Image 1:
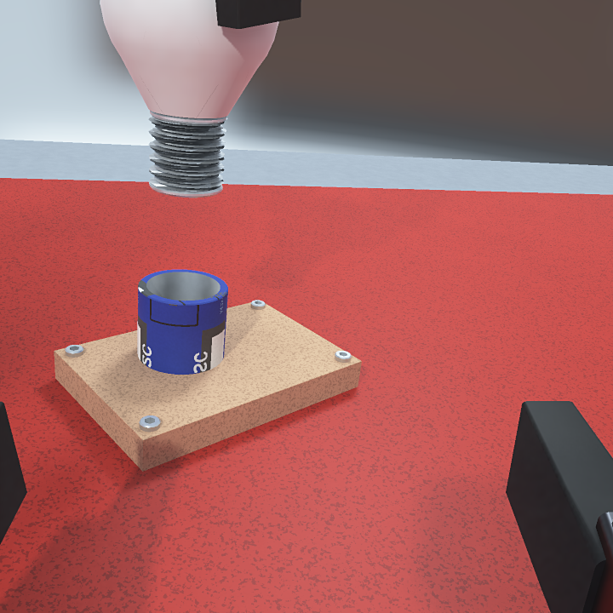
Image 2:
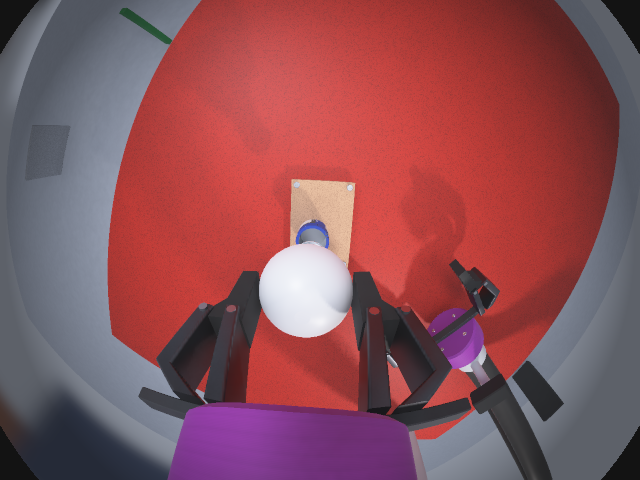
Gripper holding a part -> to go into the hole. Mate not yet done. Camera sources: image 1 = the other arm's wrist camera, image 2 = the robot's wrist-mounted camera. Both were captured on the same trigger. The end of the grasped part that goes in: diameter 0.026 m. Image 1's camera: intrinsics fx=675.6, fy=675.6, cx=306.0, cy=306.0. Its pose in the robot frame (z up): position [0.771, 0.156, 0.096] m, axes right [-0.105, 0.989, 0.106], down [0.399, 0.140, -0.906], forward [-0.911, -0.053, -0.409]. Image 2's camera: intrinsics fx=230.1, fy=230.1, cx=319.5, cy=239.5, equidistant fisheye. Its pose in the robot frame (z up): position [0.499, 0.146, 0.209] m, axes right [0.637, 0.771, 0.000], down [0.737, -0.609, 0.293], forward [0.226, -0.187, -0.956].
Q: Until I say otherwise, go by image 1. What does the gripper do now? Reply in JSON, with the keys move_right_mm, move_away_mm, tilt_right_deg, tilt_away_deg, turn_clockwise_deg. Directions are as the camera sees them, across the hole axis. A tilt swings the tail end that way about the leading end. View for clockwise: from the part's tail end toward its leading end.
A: {"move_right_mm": 0.3, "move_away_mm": -0.2, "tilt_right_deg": 0, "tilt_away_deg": 0, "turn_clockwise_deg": 0}
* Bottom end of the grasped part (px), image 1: (186, 188)
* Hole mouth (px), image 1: (183, 285)
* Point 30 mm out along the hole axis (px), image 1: (186, 206)
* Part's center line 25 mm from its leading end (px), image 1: (188, 114)
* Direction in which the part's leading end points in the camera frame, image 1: [-0.10, 0.91, 0.40]
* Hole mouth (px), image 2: (312, 241)
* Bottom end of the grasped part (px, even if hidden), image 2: (310, 255)
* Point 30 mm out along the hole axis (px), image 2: (311, 252)
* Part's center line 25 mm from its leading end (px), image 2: (308, 267)
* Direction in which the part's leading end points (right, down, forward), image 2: [0.01, -0.29, 0.96]
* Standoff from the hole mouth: 36.5 mm
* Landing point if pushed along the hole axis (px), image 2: (312, 241)
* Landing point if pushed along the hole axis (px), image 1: (183, 285)
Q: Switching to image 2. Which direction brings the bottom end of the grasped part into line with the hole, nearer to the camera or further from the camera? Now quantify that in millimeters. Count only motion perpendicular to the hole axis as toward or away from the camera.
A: 0.1 mm nearer
